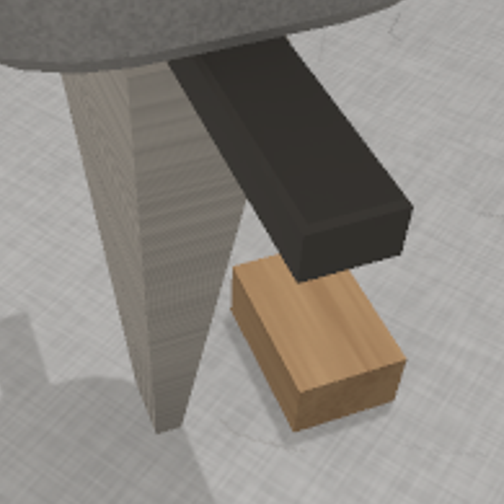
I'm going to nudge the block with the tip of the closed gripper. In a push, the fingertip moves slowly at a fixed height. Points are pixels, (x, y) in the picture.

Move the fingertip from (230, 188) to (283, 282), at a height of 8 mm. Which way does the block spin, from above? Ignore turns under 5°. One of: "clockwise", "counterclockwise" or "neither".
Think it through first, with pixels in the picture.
In the picture, it goes mostly down.
The center of mass is at (312, 332).
The push's line passes through the center of mass.
Pushing down, through the center of mass, slides it with almost no turn.
Answer: neither
